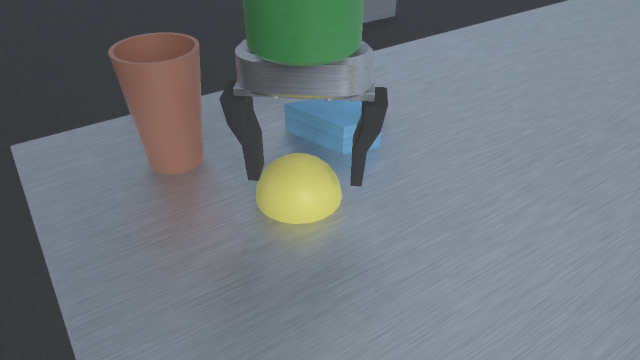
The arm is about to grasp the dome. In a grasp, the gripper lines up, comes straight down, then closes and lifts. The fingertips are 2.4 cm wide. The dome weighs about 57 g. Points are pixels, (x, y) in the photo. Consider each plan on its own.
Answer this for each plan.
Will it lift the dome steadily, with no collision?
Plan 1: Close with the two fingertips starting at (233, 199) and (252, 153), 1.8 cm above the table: No.
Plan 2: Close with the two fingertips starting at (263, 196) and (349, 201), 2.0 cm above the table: No.
